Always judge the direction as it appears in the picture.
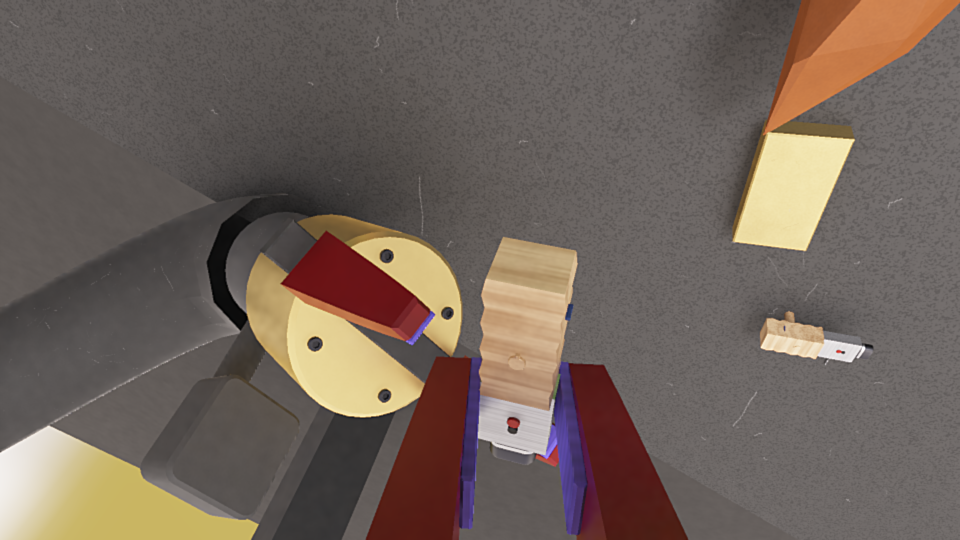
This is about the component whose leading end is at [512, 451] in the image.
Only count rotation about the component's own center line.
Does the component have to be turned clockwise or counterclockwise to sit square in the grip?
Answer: Counterclockwise
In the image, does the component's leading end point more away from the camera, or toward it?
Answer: Away
